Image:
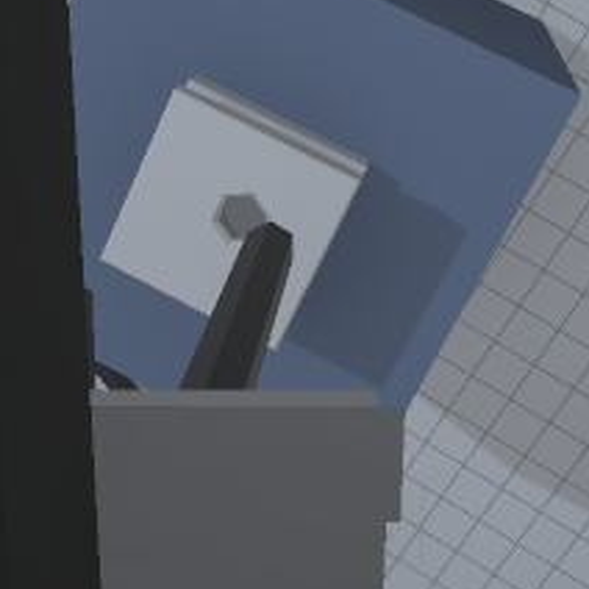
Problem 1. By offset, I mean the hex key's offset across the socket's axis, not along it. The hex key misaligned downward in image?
No
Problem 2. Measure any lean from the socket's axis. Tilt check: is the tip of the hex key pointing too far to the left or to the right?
left
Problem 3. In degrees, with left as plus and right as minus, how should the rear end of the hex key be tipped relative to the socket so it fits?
+3°
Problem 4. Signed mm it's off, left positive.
-7.1 mm
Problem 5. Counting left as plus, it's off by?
-7.1 mm
